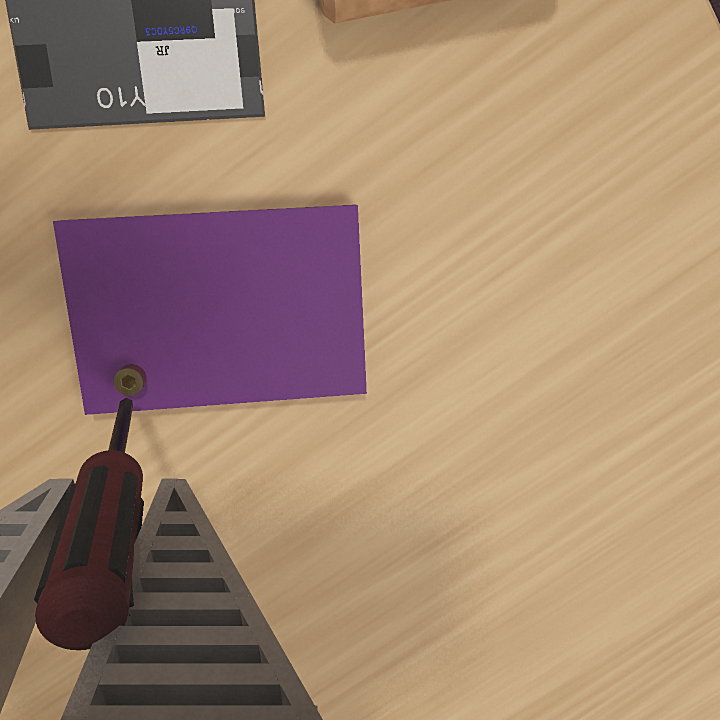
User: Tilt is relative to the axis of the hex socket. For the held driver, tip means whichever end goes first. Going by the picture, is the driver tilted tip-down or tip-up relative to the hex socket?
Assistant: tip-up

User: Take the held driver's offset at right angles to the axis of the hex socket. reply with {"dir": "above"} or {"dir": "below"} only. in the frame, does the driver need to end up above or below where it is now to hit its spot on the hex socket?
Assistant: {"dir": "above"}

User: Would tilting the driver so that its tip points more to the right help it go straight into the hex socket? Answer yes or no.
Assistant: yes

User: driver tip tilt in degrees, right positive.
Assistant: -9
